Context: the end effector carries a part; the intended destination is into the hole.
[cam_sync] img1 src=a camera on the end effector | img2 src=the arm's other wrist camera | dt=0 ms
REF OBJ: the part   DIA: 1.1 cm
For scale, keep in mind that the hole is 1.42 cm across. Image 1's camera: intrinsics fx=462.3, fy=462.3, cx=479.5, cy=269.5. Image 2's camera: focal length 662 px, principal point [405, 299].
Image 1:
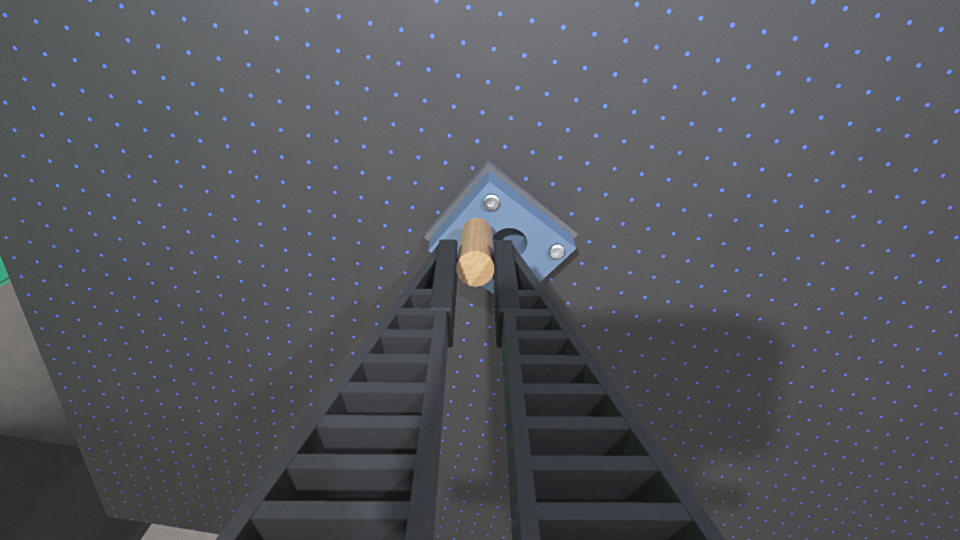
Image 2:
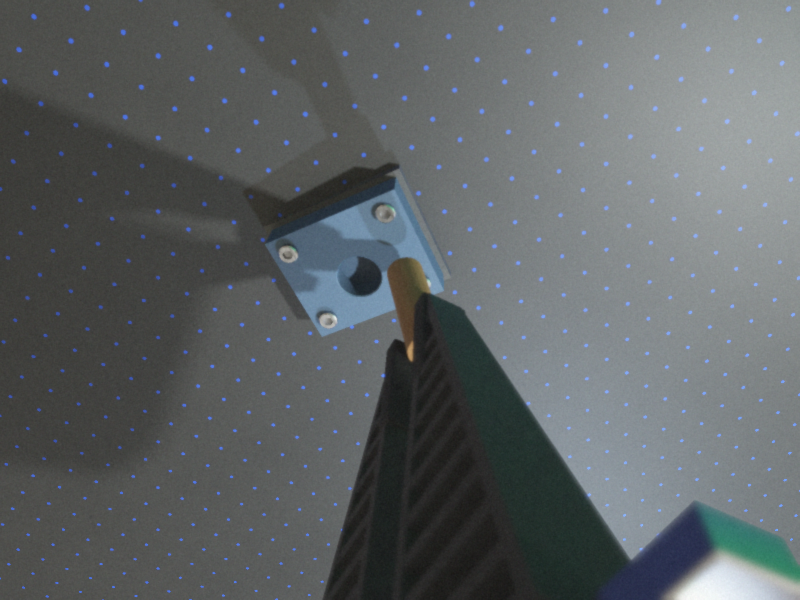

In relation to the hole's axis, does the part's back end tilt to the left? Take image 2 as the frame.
No
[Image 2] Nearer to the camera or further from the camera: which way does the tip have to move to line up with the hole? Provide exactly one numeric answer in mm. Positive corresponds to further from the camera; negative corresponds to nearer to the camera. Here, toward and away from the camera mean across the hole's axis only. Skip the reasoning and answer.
8.5
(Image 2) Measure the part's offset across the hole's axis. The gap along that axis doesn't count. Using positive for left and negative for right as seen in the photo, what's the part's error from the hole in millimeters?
-13.8 mm
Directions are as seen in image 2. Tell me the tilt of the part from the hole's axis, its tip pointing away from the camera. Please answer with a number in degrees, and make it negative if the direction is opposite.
-4
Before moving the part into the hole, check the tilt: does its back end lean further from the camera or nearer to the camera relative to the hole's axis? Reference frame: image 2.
Further
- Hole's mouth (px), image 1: [508, 244]
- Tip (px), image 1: [476, 232]
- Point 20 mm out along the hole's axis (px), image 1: [511, 273]
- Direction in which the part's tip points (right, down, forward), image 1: [0.01, -0.36, 0.93]
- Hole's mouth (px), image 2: [359, 277]
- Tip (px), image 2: [404, 272]
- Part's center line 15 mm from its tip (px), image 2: [413, 301]
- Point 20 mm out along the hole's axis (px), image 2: [352, 309]
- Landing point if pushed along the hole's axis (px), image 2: [405, 259]
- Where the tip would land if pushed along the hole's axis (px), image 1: [476, 221]
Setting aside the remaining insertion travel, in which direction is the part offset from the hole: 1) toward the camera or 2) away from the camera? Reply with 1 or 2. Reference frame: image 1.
1
